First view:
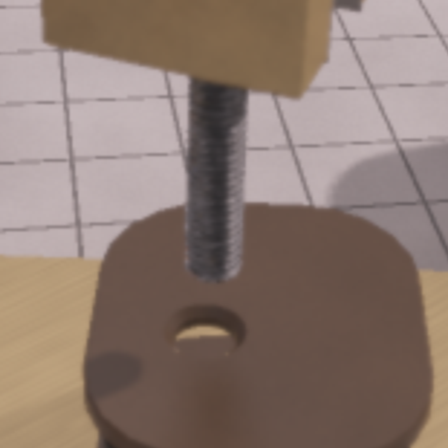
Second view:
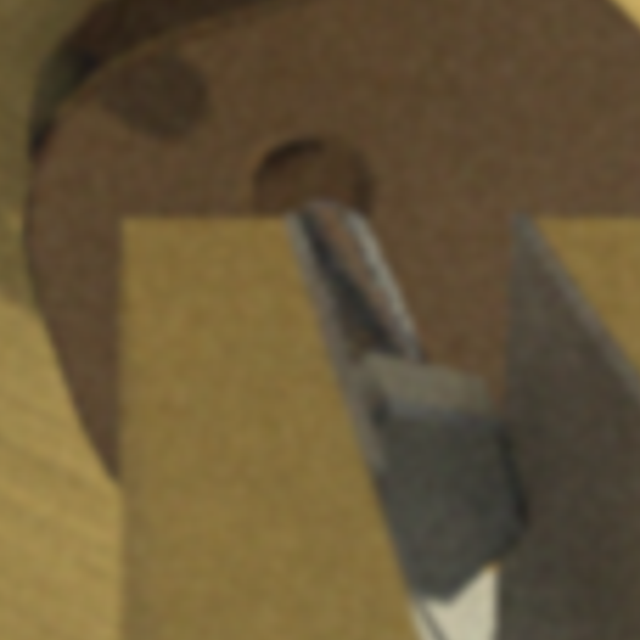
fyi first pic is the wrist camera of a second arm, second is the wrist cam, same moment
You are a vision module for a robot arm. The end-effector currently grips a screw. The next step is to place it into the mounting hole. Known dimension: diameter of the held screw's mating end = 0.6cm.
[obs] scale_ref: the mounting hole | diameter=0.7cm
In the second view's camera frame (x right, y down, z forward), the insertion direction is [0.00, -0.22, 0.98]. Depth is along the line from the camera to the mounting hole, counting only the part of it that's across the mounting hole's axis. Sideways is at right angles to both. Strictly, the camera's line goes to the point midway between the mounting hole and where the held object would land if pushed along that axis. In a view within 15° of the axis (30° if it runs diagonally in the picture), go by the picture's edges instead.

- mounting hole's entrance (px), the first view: (205, 330)
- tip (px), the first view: (212, 266)
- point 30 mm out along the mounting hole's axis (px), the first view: (212, 93)
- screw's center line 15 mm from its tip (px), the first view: (216, 147)
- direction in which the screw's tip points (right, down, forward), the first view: [-0.07, 0.84, 0.53]
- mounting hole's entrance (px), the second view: (305, 193)
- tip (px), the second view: (322, 245)
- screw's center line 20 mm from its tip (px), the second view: (367, 366)
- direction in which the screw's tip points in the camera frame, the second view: [0.00, -0.22, 0.98]
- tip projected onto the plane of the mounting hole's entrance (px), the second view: (305, 202)
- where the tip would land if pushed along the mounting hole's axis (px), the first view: (210, 332)
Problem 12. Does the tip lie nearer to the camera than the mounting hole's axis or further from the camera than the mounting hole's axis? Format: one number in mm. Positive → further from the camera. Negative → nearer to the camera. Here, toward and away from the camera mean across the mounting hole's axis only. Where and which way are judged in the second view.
0.6
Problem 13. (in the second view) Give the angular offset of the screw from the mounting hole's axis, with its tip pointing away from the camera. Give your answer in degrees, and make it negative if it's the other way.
0
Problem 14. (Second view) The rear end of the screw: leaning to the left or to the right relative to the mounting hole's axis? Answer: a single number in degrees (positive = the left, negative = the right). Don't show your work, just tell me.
0
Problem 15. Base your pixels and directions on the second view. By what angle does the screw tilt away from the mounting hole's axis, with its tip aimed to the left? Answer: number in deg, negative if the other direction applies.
0
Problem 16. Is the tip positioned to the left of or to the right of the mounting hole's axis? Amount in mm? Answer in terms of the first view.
0.6 mm right
